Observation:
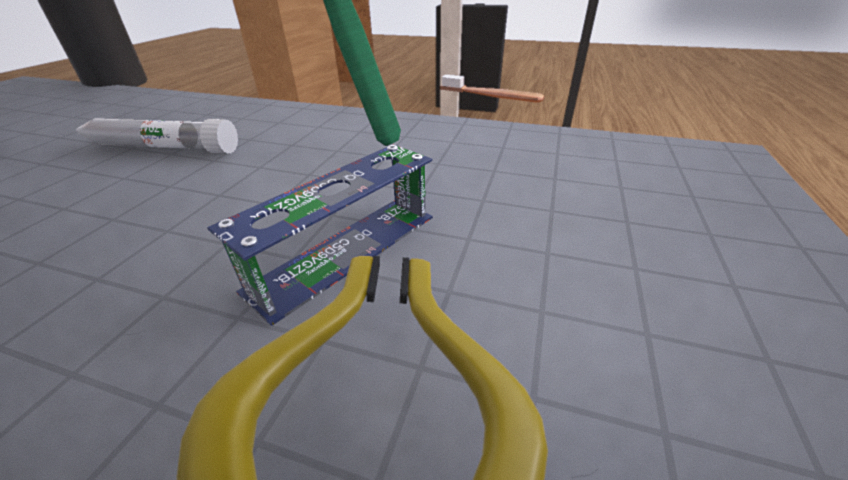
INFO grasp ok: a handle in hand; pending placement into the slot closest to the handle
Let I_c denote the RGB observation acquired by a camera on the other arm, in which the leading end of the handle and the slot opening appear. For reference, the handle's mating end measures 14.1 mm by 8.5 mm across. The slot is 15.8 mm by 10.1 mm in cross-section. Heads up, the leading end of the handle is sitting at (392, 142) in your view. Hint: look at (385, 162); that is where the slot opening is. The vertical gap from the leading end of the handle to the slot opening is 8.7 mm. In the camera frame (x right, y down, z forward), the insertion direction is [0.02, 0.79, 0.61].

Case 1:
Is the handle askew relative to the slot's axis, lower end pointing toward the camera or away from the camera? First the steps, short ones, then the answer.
If it were straight, the handle would be seen about 67° from end-on
It's seen about 81° from end-on
Its top leans 81 - 67 = 14° away from the camera, so its lower end points toward the camera
Answer: Toward
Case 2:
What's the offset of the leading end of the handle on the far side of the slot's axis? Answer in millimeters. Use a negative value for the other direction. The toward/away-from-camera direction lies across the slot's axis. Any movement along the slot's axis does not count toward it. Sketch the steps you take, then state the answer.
Lower end at (392, 142), slot at (385, 162)
Gap along the axis ≈ 8.7 mm
Pushed straight in, it lands at (393, 159)
Its miss has a component of 3.1 px away from the camera
Scale that way ≈ 0.88 px/mm
Offset = 3.1 / 0.88 = 3.5 mm
Answer: 3.5
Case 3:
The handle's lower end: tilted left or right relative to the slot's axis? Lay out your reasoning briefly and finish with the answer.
Lower end at (392, 142)
50 mm back along its center line: (349, 33)
If it were straight, that would be at (383, 26)
The difference has a component of 34.9 px left
At about 2.38 px/mm, that's 34.9 / 2.38 = 14.7 mm
Its top leans asin(14.7 / 50) = 17° that way, so its lower end points right
Answer: Right
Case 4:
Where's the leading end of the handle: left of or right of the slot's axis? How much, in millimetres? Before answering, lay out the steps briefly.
Lower end at (392, 142), slot at (385, 162)
Gap along the axis ≈ 8.7 mm
Pushed straight in, it lands at (393, 159)
Its miss has a component of 8.3 px right
Scale that way ≈ 2.0 px/mm
Offset = 8.3 / 2.0 = 4.2 mm
Answer: Right, 4.2 mm
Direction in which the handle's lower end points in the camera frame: [0.33, 0.85, 0.42]
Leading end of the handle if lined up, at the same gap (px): (383, 146)
